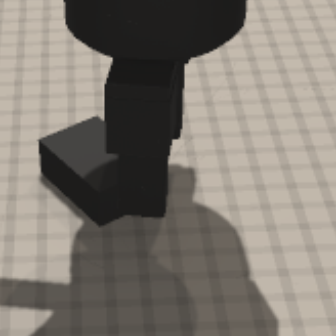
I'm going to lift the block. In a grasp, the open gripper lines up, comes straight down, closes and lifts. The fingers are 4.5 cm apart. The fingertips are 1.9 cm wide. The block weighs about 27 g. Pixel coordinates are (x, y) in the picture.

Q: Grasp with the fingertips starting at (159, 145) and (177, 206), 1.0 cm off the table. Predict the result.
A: A finger catches its edge, and pushes it aside.
